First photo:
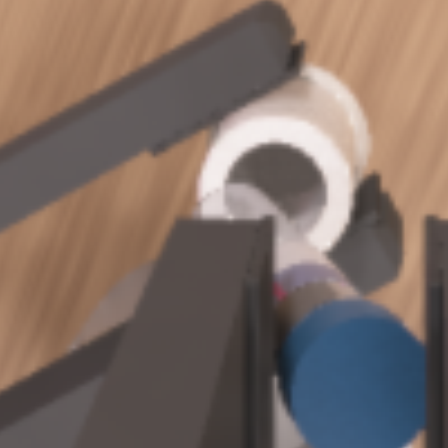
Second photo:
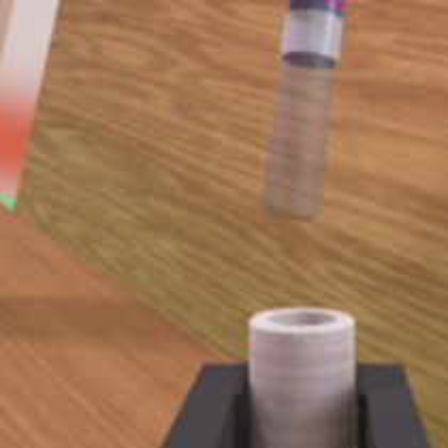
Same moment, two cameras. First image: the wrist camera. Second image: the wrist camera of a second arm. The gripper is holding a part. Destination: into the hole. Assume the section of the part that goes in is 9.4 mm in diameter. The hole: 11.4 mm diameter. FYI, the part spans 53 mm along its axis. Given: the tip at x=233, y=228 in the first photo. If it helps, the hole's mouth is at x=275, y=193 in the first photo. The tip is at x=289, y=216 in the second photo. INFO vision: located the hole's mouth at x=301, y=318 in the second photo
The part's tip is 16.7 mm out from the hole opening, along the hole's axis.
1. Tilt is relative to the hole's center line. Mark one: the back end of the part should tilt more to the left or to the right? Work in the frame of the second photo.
left

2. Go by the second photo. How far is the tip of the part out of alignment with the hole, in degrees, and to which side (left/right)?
7 degrees, left

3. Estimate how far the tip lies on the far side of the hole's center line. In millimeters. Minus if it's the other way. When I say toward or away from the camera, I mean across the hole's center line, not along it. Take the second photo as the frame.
-3

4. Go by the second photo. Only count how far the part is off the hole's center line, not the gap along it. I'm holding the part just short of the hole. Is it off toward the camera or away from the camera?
It's off toward the camera.

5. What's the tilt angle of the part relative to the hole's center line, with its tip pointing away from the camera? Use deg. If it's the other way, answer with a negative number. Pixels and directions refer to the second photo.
-14

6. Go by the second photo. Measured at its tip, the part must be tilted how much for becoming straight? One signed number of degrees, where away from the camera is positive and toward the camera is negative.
+14°

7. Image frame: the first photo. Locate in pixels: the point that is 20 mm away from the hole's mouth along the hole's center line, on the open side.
x=263, y=240

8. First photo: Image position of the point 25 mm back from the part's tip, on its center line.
x=285, y=293

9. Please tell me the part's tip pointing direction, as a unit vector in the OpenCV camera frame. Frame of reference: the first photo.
[-0.24, 0.01, 0.97]

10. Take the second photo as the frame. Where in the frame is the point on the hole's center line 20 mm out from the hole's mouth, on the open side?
x=301, y=194

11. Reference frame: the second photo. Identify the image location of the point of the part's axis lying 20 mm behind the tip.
x=304, y=95

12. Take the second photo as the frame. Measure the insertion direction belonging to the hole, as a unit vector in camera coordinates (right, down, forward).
[0.00, 1.00, 0.01]

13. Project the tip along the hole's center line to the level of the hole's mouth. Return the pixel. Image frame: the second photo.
x=289, y=322

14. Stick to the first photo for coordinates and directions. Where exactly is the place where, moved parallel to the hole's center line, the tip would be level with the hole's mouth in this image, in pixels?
x=245, y=189
